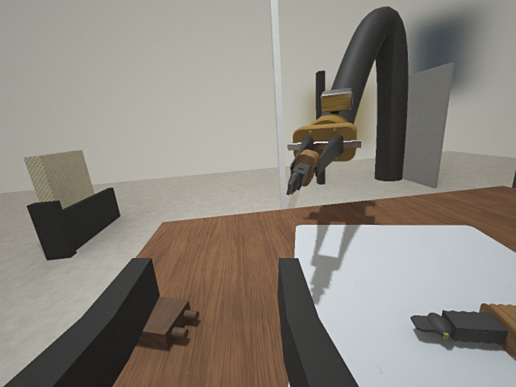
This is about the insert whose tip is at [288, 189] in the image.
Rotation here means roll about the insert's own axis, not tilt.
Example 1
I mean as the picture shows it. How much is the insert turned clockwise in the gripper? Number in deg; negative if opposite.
18

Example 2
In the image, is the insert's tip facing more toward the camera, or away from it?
Toward
